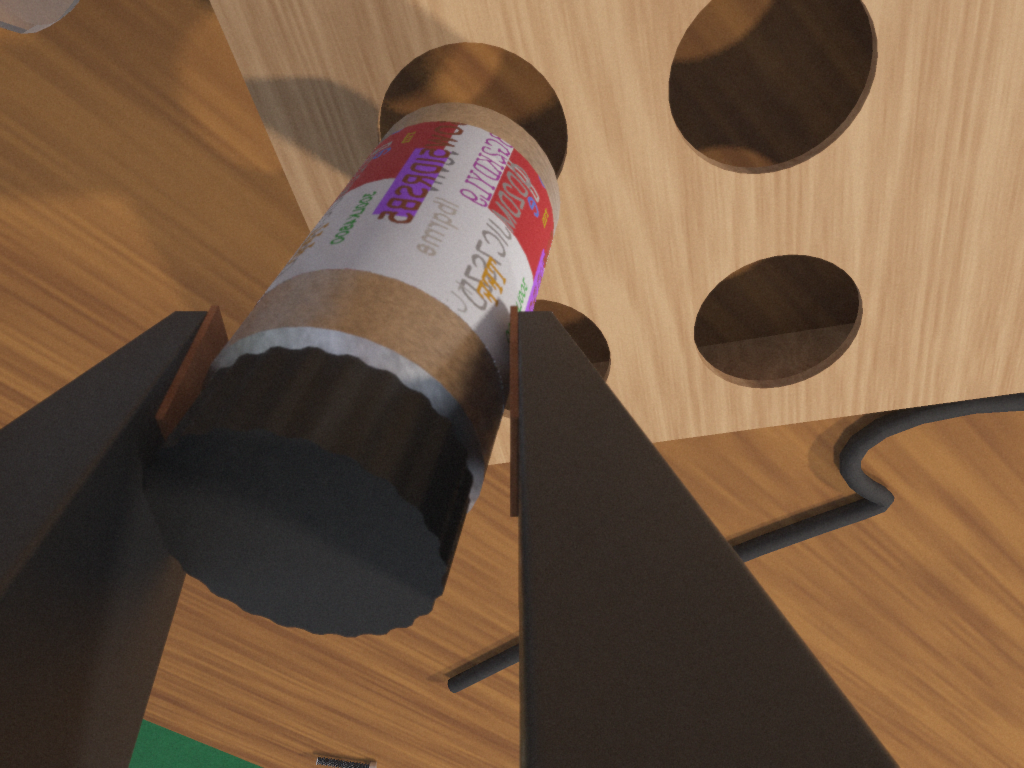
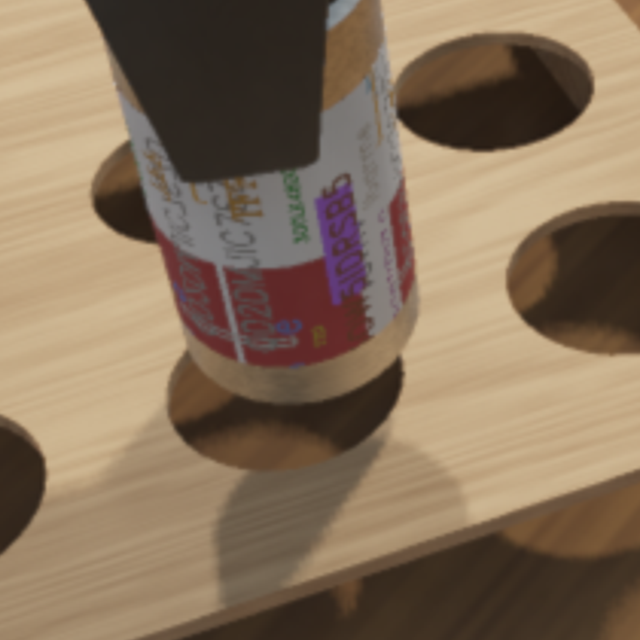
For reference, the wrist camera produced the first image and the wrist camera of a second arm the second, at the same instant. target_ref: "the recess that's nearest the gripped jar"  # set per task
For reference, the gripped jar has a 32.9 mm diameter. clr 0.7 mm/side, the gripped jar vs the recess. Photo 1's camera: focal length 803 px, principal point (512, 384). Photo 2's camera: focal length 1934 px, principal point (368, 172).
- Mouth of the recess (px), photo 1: (472, 141)
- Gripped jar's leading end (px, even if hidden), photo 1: (466, 193)
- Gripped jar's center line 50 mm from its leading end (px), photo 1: (377, 373)
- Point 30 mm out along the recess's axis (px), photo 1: (457, 222)
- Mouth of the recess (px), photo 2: (284, 381)
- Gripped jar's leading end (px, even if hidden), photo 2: (302, 316)
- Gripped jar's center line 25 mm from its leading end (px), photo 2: (277, 193)
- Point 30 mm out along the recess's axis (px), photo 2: (252, 219)
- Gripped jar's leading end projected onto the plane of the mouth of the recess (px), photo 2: (314, 378)
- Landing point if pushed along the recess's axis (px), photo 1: (471, 163)

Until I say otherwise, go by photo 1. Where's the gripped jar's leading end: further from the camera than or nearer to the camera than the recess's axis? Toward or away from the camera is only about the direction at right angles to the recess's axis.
Further

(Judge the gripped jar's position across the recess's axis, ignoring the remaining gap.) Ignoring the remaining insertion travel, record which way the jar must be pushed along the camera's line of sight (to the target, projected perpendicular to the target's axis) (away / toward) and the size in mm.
Toward, 4 mm

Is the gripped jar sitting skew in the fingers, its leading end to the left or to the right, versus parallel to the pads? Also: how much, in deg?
Right, 10°

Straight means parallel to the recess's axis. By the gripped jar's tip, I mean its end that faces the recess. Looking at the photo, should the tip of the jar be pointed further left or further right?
It should be pointed further left.

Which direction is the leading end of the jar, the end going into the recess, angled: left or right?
right
